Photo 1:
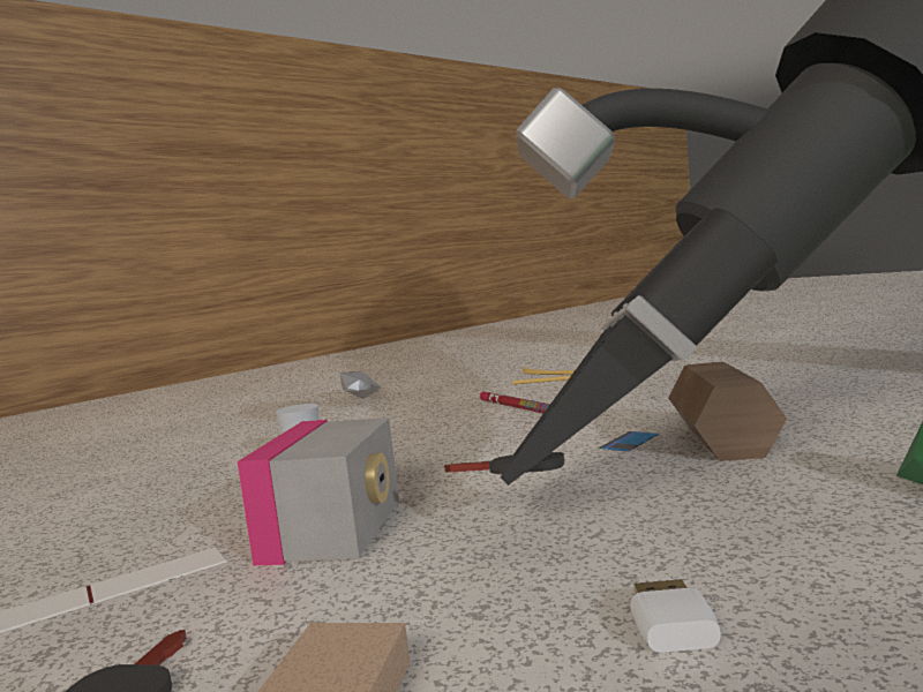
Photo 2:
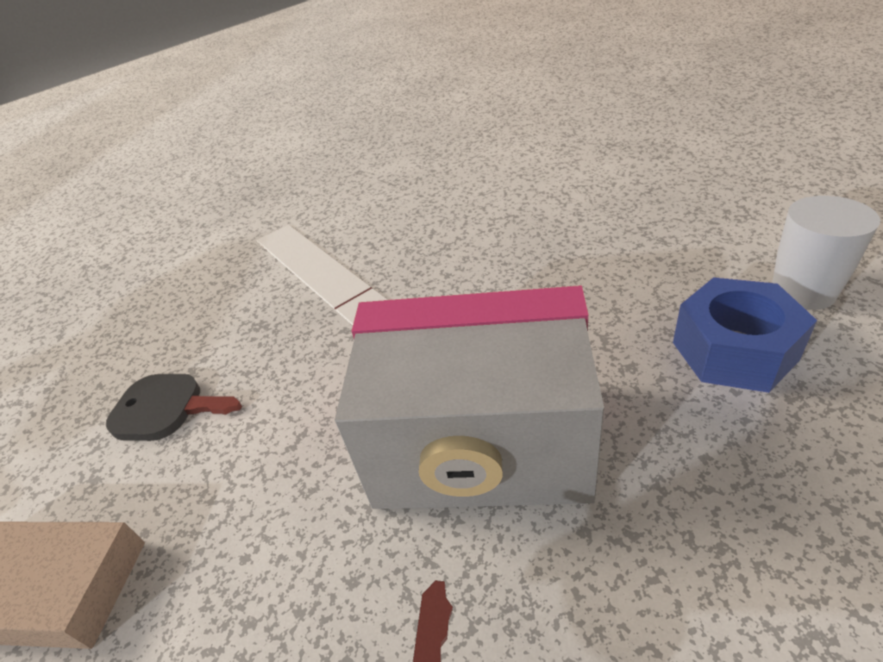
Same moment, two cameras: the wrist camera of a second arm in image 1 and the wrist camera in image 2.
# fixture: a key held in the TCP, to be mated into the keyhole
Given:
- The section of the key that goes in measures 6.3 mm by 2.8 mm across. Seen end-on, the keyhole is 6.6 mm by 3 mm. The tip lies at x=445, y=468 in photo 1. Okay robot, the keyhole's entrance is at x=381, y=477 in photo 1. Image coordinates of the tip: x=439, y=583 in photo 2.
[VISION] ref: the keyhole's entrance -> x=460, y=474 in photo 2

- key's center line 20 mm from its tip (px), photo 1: x=495, y=464
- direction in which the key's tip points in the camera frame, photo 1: [-0.96, 0.11, 0.24]
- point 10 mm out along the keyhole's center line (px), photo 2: x=459, y=512
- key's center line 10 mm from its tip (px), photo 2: x=433, y=637
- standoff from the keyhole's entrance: 0.0271 m
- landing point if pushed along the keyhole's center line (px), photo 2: x=445, y=466
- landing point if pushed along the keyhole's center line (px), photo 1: x=378, y=472
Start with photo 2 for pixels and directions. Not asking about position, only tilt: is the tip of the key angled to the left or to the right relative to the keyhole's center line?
right
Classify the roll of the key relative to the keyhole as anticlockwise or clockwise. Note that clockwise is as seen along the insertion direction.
clockwise
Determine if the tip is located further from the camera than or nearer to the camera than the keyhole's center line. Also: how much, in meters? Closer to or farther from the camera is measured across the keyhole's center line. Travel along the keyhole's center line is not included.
0.0028 m nearer
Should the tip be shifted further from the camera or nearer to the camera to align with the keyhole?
further
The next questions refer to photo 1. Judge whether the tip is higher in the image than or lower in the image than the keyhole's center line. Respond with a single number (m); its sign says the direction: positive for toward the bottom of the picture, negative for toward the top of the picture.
-0.0022
